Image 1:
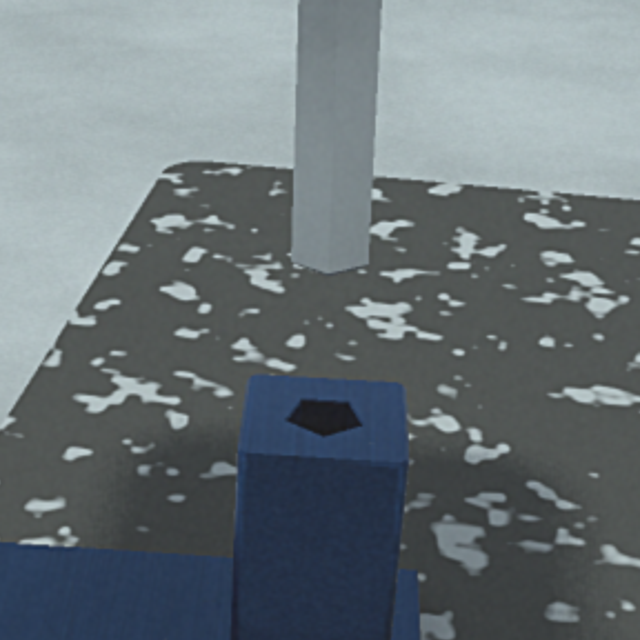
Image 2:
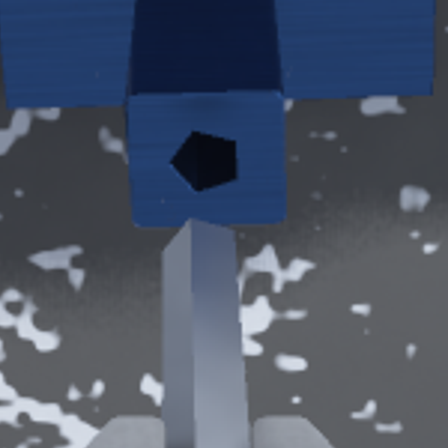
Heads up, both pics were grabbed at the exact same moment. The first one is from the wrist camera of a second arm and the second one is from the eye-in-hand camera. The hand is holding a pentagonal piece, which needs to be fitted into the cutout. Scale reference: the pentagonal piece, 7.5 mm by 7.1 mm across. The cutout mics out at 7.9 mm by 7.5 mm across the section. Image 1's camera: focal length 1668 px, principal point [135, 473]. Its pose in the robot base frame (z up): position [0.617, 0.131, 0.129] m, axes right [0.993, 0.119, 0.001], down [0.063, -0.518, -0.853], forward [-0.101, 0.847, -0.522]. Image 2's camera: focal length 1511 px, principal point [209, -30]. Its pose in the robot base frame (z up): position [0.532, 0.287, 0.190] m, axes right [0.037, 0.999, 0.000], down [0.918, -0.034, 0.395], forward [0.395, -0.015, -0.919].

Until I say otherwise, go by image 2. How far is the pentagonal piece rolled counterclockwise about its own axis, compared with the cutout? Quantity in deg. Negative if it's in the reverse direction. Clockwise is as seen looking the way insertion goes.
-2.1
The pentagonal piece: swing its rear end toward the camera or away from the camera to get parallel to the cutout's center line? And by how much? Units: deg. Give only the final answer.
away, 1.5°
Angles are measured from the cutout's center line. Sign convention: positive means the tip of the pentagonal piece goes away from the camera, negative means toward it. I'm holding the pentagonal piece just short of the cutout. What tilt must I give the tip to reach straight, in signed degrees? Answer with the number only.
-1.5
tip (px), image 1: [330, 263]
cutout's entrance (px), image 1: [324, 416]
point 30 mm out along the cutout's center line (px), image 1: [344, 141]
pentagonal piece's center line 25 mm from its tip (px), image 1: [340, 8]
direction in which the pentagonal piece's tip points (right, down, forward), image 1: [0.02, 0.87, 0.50]
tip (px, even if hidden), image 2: [202, 247]
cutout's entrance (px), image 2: [206, 162]
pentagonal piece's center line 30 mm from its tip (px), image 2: [209, 443]
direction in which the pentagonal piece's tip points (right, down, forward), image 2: [-0.02, -0.37, 0.93]
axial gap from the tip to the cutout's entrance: 18 mm
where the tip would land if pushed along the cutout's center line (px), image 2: [202, 158]
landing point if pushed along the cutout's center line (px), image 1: [319, 417]
